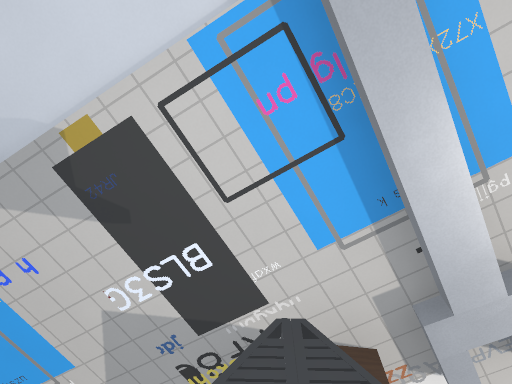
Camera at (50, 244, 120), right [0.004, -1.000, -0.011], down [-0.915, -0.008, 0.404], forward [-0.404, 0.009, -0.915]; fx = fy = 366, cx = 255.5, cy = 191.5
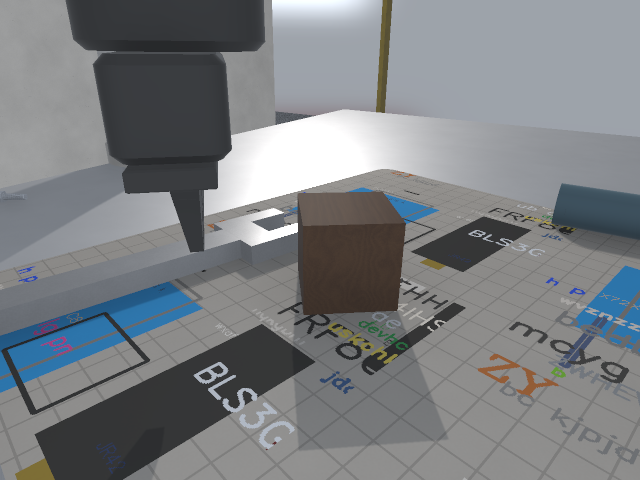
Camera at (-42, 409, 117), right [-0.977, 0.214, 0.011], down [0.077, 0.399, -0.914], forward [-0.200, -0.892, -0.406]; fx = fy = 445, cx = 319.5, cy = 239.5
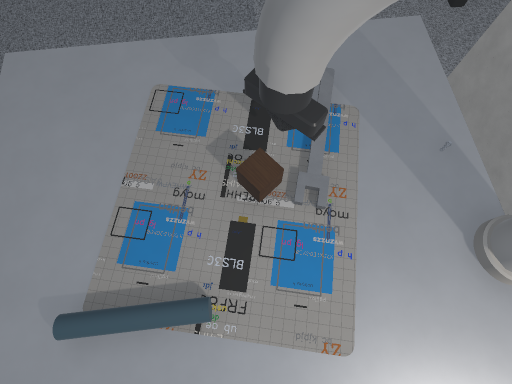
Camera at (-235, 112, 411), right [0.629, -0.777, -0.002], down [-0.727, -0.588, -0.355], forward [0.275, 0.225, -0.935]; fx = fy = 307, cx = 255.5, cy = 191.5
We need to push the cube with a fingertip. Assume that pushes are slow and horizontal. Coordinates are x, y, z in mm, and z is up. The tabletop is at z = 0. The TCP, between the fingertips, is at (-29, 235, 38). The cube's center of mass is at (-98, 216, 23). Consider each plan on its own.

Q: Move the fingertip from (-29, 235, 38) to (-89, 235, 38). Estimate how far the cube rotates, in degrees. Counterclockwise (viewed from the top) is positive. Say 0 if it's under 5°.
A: 20

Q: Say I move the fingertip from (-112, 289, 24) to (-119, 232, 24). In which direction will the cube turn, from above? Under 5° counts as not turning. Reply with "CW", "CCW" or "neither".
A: CCW

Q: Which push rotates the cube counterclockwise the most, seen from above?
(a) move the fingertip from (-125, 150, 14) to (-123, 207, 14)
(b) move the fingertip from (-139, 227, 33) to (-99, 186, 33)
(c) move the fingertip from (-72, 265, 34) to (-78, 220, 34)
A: (b)

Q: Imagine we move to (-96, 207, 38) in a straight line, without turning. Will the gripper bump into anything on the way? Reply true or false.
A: true
